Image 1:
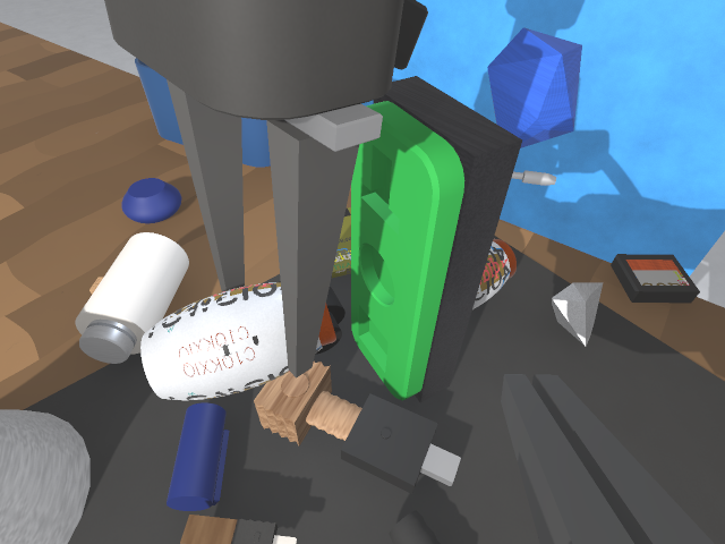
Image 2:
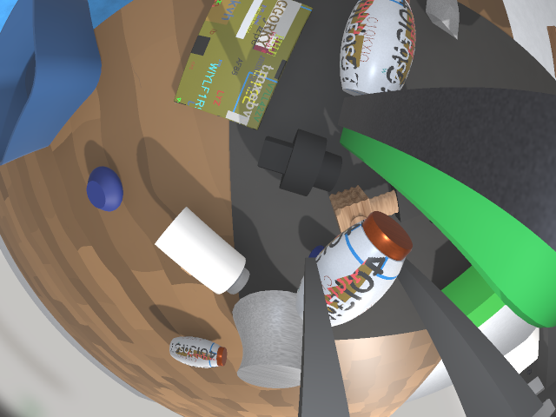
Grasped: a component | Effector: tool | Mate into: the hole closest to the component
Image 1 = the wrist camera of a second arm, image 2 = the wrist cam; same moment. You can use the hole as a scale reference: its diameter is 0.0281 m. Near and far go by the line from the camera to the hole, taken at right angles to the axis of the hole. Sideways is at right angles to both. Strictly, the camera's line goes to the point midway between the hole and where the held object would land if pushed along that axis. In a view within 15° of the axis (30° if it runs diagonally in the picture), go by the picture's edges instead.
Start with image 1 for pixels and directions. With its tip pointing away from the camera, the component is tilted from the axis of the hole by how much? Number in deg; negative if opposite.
-14
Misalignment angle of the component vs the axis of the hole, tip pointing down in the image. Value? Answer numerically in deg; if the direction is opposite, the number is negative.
6
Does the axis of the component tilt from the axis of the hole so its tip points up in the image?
no
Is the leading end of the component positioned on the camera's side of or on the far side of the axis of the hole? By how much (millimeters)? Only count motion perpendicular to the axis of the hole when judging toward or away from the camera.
6.0 mm to the far side
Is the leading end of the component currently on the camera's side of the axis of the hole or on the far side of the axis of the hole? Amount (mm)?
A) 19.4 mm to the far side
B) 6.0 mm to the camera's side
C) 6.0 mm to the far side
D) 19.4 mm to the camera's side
C
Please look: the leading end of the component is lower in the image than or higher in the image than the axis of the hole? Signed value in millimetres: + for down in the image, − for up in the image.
5.9
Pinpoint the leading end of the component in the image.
(327, 311)
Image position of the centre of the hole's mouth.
(375, 275)
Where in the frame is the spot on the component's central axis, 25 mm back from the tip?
(270, 329)
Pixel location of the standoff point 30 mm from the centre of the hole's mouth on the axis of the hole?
(313, 301)
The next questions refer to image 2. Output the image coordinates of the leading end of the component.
(393, 229)
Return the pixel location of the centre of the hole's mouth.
(421, 187)
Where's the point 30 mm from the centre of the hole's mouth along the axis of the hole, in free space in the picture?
(393, 249)
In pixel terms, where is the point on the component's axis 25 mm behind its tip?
(361, 263)
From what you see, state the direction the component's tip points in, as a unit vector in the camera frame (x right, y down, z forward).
[0.41, -0.75, -0.52]
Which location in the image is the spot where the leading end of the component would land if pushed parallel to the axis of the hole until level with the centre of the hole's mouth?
(413, 180)
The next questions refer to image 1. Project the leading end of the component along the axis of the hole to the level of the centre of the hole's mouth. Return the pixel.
(376, 289)
